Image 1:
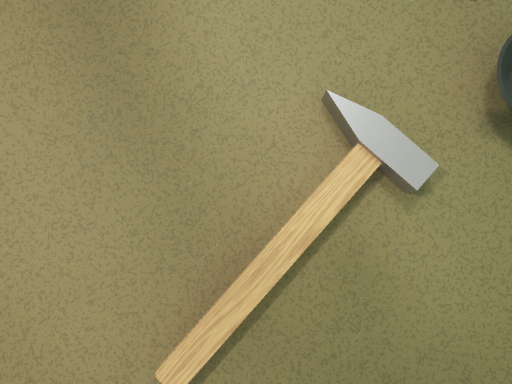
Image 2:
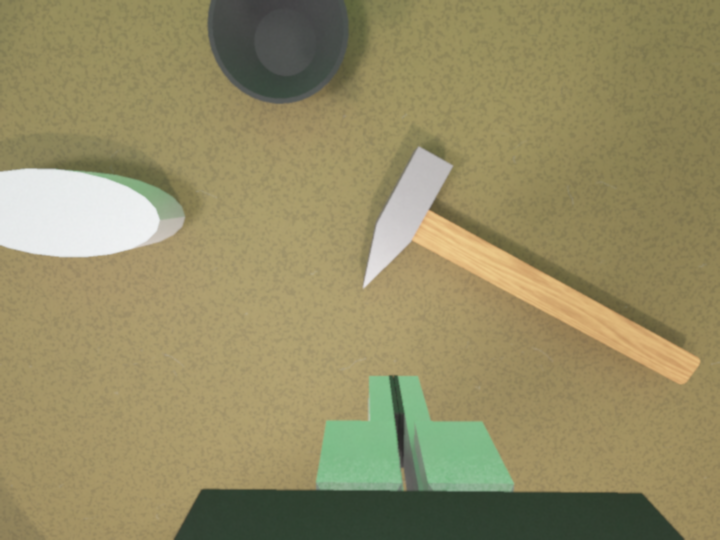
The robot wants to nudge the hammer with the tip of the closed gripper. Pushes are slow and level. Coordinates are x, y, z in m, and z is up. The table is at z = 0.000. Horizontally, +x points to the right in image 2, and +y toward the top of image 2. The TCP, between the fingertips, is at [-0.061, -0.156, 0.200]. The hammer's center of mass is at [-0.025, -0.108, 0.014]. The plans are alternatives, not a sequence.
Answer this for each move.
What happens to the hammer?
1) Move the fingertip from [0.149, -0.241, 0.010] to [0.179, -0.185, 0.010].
It slides, and turns counterclockwise by about 15° (seen from above).
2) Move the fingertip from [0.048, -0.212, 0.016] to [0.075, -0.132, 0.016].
It slides, and turns counterclockwise by about 25° (seen from above).
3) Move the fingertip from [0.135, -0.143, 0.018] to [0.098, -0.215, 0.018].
It slides, and turns clockwise by about 20° (seen from above).
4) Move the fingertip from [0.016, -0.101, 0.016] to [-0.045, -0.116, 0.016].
It slides, and turns clockwise by about 30° (seen from above).
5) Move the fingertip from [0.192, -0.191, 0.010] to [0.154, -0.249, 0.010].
It slides, and turns clockwise by about 15° (seen from above).
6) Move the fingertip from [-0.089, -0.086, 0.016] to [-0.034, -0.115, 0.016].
It slides, and turns counterclockwise by about 20° (seen from above).
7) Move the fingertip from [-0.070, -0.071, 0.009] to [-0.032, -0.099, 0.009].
It slides along with almost no turn.
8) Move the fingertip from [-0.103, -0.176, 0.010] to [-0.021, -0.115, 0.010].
It slides, and turns counterclockwise by about 25° (seen from above).
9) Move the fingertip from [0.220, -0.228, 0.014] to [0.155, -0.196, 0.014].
It slides along with almost no turn.
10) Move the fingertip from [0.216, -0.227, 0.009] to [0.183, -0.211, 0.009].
It slides along with almost no turn.
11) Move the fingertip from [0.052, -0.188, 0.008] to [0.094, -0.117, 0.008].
It slides, and turns counterclockwise by about 30° (seen from above).
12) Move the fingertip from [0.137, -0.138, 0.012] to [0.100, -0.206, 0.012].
It slides, and turns clockwise by about 15° (seen from above).
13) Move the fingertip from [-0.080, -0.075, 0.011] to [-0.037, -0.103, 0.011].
It slides along with almost no turn.
